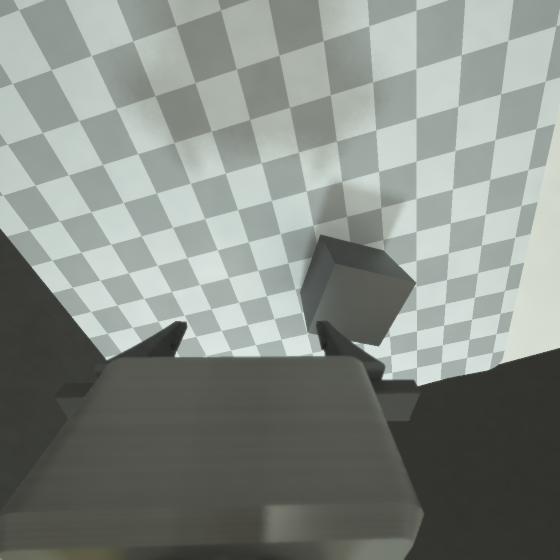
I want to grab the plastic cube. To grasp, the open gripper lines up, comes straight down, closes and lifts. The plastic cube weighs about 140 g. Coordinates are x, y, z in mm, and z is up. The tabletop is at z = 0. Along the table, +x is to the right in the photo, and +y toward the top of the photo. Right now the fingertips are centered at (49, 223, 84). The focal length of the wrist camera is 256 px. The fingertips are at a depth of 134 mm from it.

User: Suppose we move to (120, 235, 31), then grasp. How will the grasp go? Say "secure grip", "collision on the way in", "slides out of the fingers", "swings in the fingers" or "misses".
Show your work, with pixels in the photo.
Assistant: Open fingertips: (311, 260) and (407, 260)
Their height above the table: 31 mm
Way in: clear.
The fingers overlap it by 23 mm from their tips.
Width at the pads: 53 mm
Once gripped, the pads press on it about 20° from head-on.
Weight: about 140 g
Center of mass: (348, 288), 25 mm horizontally from the middle of where it's gripped
The pads can hold that.
Answer: secure grip
